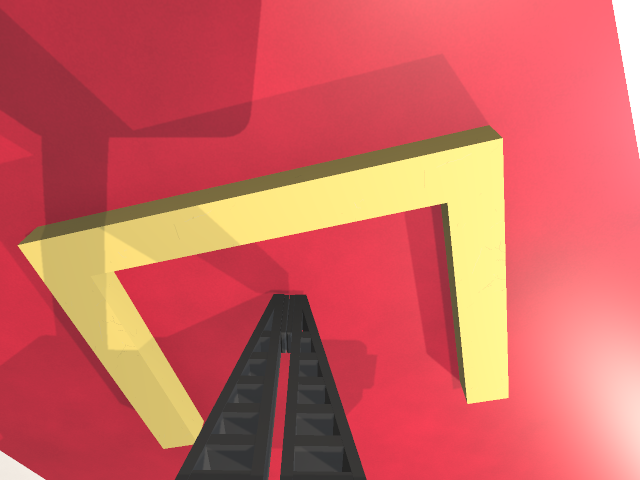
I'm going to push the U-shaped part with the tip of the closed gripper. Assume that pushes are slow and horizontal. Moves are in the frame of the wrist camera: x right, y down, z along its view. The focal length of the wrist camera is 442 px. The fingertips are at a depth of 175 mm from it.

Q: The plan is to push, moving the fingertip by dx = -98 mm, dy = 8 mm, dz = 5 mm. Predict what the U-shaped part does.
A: It slides along with almost no turn.
